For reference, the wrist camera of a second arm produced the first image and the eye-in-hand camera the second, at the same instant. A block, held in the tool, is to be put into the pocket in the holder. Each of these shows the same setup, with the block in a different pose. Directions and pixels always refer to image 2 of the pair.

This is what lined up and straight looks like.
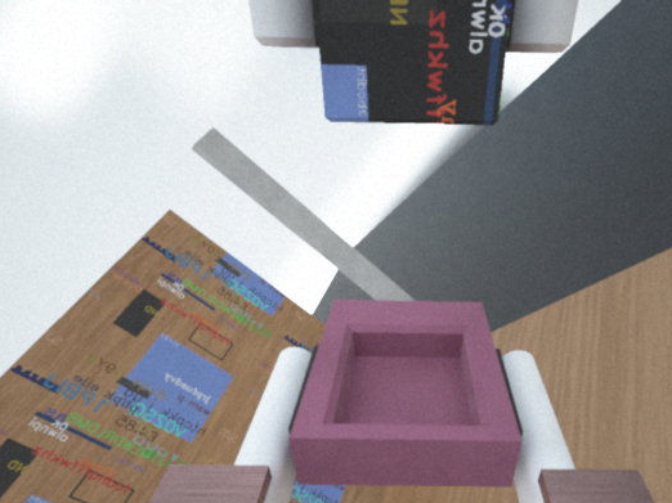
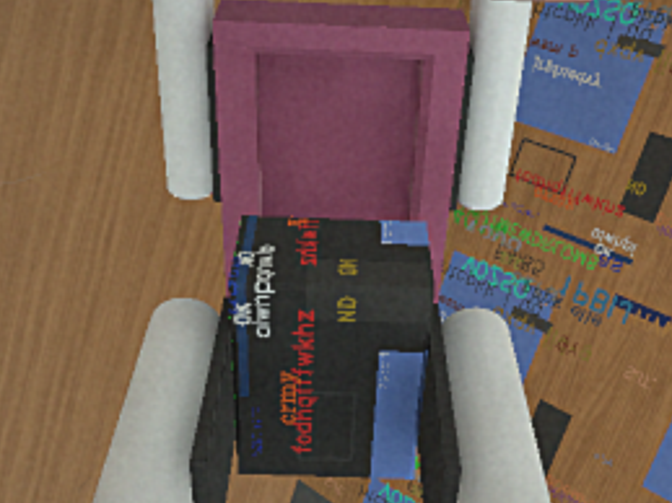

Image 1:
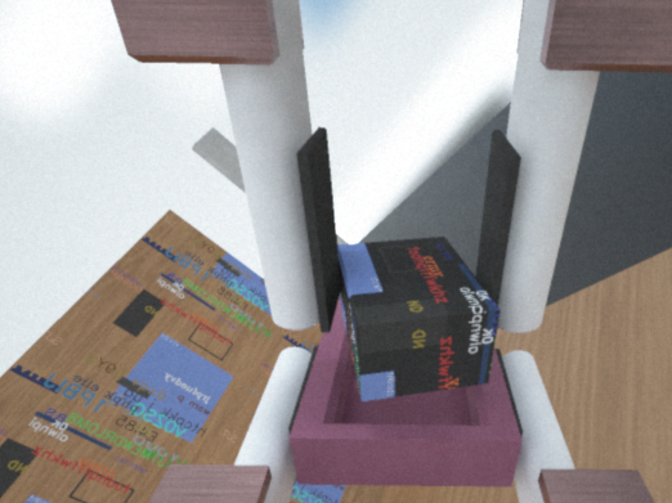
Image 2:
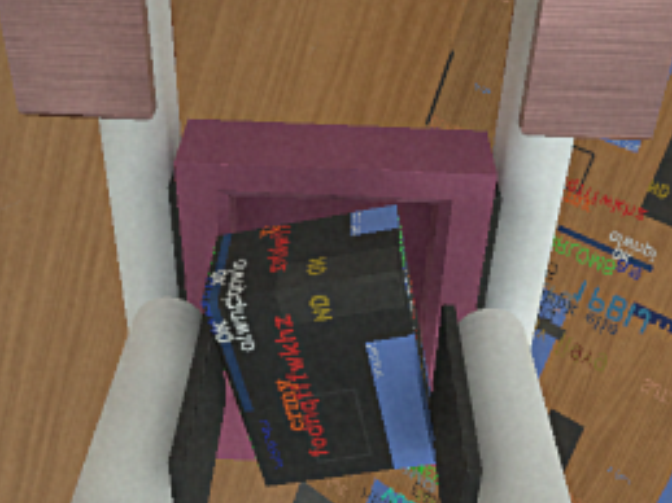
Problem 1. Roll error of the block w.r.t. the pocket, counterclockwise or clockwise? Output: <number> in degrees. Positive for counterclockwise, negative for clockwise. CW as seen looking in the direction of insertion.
13
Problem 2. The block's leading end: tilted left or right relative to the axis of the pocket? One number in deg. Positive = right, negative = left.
0
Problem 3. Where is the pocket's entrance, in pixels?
(330, 309)
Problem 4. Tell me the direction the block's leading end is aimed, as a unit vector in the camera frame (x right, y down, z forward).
[0.00, -0.59, 0.81]

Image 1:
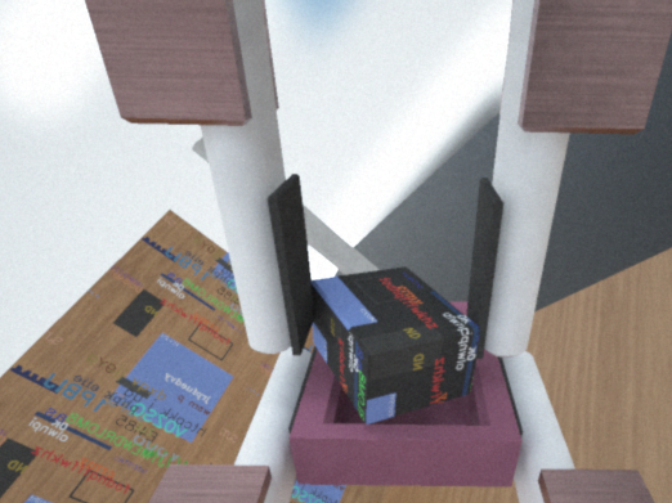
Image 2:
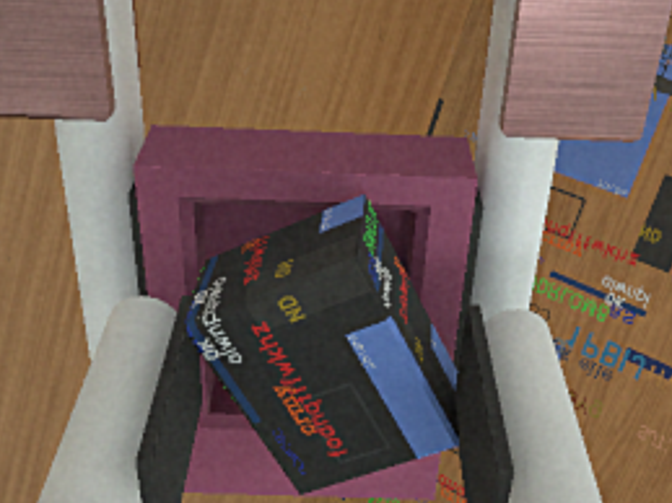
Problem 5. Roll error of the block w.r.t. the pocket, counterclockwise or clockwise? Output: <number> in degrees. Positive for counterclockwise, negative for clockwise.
28
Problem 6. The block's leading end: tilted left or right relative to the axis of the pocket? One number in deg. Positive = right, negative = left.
4
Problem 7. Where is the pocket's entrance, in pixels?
(303, 326)
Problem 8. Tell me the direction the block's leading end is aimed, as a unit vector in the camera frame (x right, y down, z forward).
[0.06, -0.57, 0.82]

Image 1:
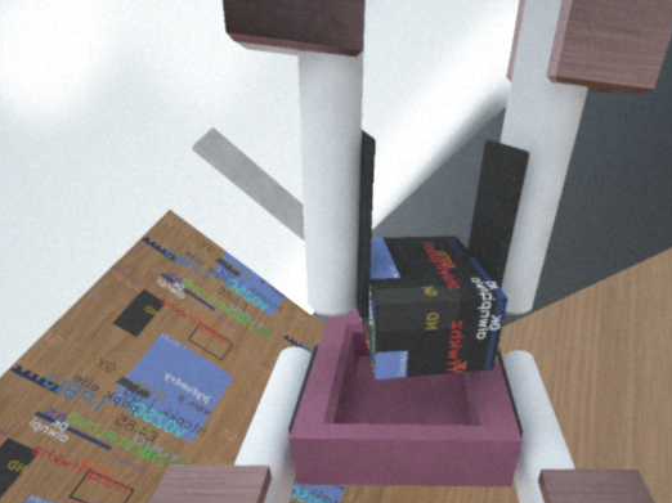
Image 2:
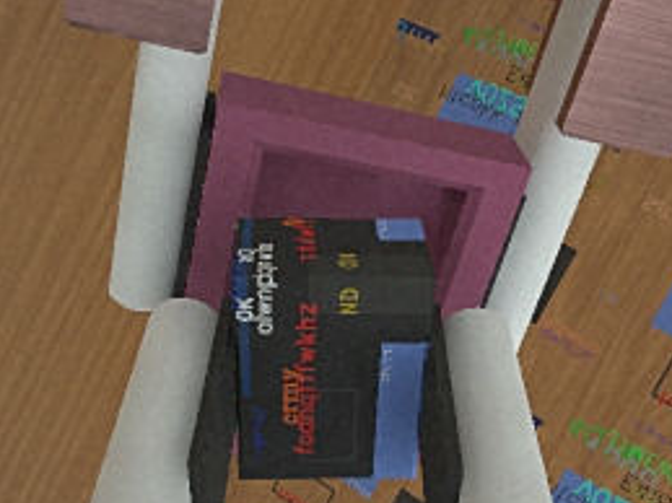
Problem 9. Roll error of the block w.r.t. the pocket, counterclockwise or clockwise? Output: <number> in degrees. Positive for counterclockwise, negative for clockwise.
12
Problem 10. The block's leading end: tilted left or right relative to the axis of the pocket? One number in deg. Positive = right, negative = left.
2
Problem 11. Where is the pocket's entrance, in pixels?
(337, 288)
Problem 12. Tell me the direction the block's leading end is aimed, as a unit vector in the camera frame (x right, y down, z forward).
[-0.06, -0.54, 0.84]

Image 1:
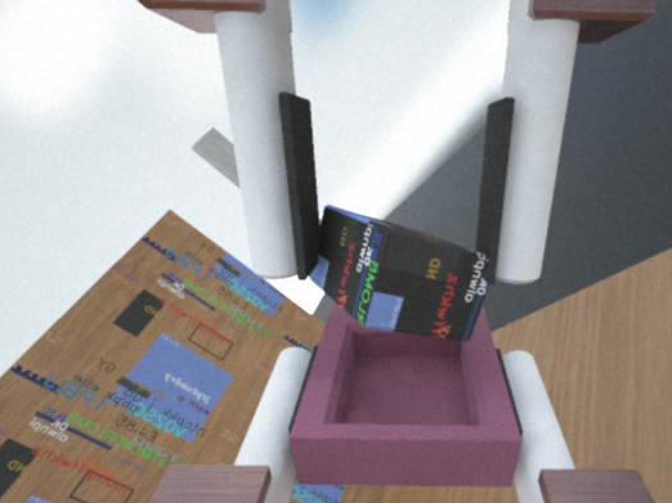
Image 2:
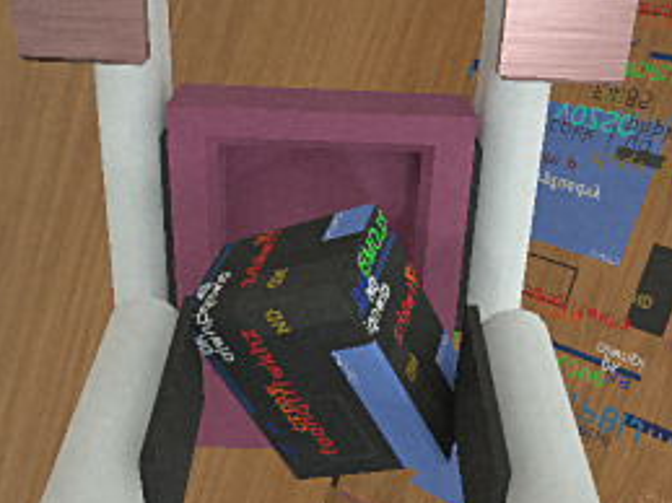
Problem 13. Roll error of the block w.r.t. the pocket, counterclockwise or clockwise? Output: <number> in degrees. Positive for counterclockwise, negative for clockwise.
28
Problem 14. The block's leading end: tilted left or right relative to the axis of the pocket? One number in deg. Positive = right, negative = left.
16
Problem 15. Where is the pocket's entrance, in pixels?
(317, 268)
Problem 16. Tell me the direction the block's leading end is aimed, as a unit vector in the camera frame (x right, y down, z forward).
[0.27, -0.67, 0.69]
